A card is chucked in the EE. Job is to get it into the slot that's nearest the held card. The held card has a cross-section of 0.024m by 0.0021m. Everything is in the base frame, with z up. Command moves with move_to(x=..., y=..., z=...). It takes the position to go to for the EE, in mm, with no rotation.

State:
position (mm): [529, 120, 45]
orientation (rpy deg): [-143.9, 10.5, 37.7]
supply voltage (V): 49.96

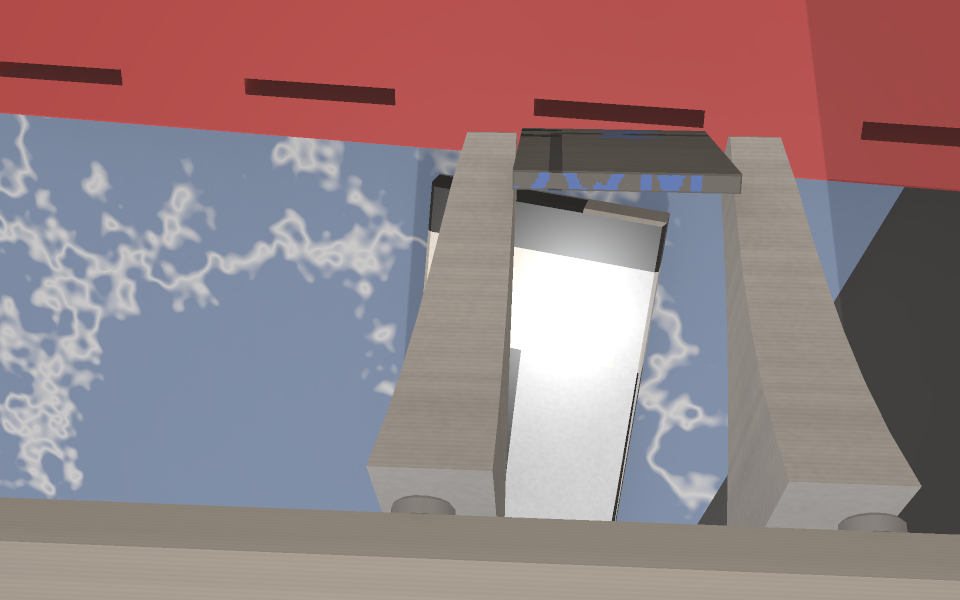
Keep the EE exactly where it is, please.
move_to(x=529, y=120, z=45)
